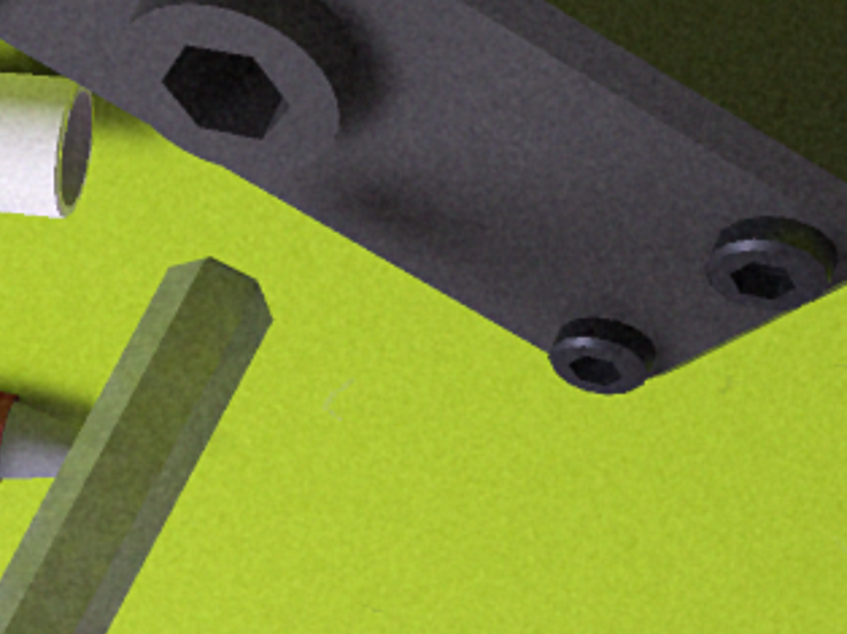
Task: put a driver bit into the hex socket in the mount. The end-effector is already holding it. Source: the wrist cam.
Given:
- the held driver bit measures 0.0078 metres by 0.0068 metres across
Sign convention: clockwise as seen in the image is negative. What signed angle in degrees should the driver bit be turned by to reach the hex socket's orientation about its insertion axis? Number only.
21

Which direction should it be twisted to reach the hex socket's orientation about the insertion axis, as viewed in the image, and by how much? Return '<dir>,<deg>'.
counterclockwise,21

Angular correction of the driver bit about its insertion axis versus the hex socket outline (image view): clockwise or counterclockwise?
counterclockwise

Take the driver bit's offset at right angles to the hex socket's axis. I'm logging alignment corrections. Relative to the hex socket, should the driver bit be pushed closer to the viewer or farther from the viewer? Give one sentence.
It should be pushed closer to the viewer.

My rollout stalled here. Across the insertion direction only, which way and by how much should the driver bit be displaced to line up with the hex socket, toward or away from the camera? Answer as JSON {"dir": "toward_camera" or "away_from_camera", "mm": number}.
{"dir": "toward_camera", "mm": 10}

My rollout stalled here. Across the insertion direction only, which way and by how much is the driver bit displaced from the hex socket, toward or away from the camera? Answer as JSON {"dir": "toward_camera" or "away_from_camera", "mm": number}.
{"dir": "away_from_camera", "mm": 10}

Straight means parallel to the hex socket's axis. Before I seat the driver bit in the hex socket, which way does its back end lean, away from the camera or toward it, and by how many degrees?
Away from the camera, by 2 degrees.

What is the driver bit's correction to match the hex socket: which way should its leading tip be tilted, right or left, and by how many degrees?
Left, 2 degrees

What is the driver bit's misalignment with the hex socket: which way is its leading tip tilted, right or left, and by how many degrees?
Right, 2 degrees

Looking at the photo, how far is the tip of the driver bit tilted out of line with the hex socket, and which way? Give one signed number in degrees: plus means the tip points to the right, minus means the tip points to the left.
2°

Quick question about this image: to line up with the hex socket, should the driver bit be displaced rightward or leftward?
It should be displaced leftward.

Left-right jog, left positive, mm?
5 mm
